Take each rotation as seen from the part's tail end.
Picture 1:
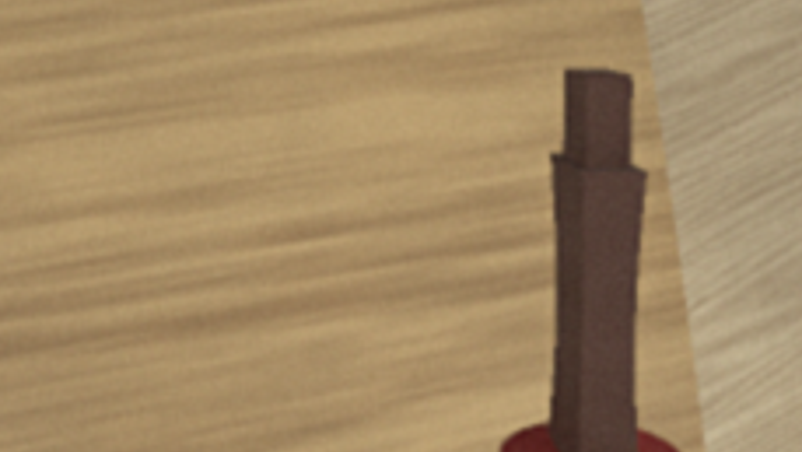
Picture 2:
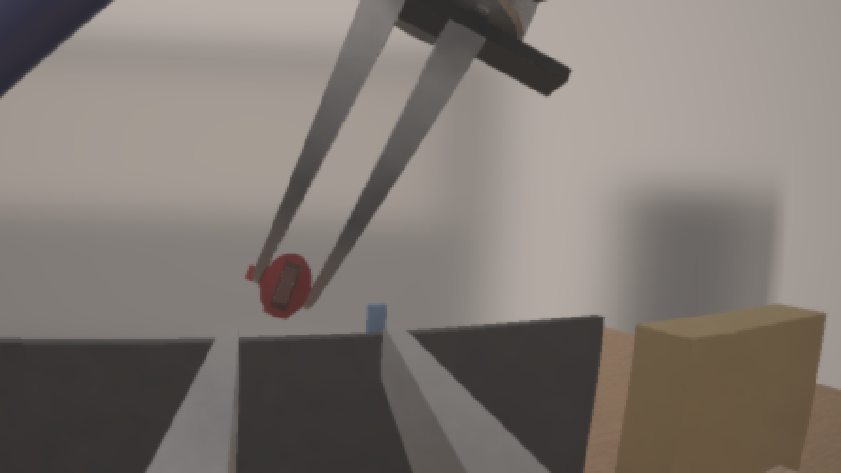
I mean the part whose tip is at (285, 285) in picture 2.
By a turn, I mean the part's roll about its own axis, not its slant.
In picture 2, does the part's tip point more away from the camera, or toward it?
toward
